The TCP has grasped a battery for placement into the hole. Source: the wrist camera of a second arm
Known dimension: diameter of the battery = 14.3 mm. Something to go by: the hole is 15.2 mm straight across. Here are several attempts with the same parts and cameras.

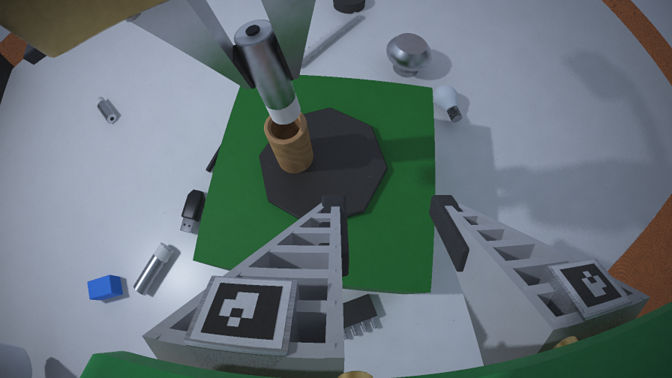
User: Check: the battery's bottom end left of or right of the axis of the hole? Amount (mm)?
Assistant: 2.1 mm right

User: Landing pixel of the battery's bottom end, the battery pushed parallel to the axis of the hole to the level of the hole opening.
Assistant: (289, 124)

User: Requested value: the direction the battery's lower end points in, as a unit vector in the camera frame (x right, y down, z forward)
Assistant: [0.09, 0.34, 0.94]

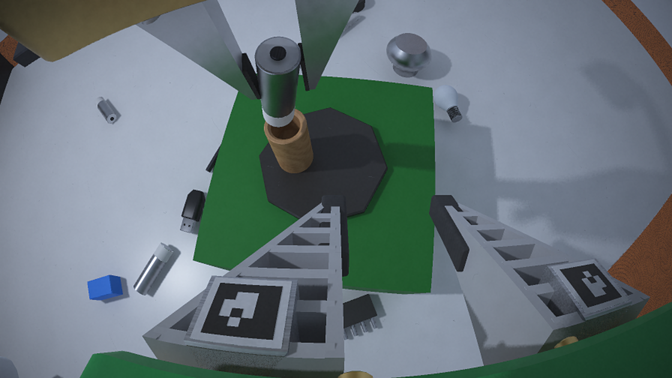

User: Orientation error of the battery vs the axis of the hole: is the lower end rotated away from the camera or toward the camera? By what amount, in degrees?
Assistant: 16° away

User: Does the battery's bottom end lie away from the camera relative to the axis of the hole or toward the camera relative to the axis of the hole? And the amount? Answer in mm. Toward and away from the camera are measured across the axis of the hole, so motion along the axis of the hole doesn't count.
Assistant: 1.4 mm toward

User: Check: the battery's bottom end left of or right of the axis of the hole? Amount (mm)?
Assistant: 1.0 mm left

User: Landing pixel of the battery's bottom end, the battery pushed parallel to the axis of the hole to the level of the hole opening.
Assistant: (283, 127)

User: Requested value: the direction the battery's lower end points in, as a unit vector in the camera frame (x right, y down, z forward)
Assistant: [-0.17, 0.12, 0.98]

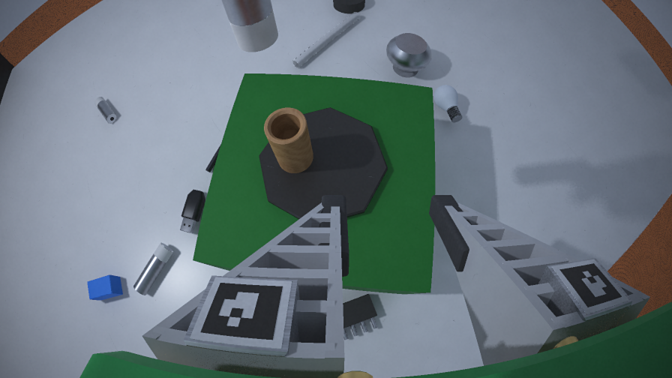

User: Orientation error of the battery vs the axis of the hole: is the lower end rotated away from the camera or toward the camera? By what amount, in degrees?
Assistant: 0°

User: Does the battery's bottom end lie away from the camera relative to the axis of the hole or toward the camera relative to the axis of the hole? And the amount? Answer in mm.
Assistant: 0.0 mm

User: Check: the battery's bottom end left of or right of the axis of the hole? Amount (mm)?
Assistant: 0.0 mm

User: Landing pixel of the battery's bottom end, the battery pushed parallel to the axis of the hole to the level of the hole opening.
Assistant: (285, 124)

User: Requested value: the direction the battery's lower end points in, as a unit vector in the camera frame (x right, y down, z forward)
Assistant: [0.03, 0.34, 0.94]

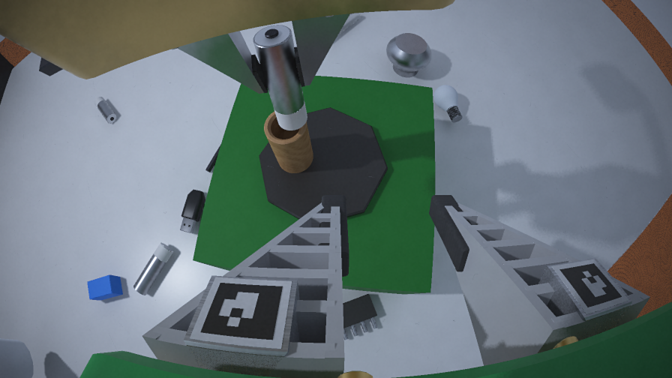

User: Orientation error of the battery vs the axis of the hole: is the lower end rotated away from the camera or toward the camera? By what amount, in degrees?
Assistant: 6° toward

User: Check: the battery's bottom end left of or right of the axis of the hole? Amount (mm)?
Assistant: 4.4 mm right

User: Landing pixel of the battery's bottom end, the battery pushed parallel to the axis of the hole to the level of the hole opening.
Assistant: (294, 123)

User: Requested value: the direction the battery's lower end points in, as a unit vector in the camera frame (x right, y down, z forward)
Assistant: [0.04, 0.43, 0.90]

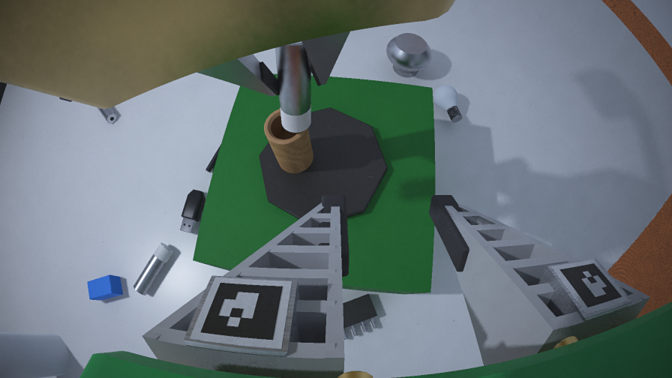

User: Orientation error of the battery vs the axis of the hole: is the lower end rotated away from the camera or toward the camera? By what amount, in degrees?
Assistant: 7° toward

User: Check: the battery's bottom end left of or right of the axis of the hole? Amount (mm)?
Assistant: 5.7 mm right

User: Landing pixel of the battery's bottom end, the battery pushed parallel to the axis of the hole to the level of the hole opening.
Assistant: (296, 123)

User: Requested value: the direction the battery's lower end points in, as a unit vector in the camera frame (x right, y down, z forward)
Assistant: [-0.07, 0.49, 0.87]
